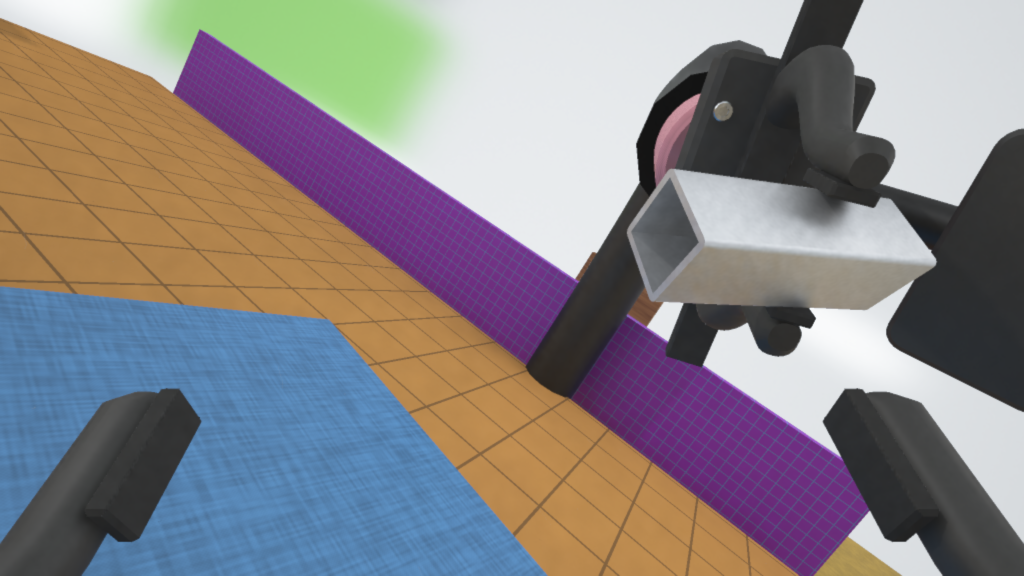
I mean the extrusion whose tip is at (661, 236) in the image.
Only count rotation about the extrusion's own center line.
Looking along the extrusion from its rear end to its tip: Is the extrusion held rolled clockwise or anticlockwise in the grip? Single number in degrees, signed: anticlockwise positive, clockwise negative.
+29
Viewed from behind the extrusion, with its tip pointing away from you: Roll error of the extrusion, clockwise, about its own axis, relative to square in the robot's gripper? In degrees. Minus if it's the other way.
-29
